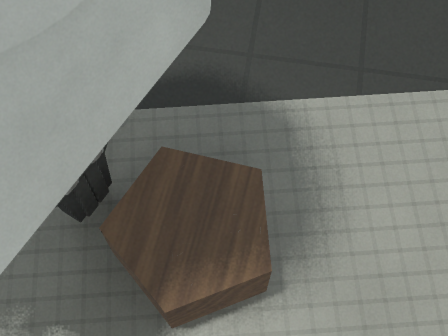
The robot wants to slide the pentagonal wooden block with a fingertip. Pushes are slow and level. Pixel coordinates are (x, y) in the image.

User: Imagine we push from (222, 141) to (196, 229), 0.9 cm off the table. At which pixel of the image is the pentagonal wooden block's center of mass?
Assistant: (193, 235)

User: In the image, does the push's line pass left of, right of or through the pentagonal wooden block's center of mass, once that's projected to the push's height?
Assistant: Through it

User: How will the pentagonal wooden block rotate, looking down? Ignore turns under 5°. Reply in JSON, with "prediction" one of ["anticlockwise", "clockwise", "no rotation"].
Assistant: {"prediction": "no rotation"}
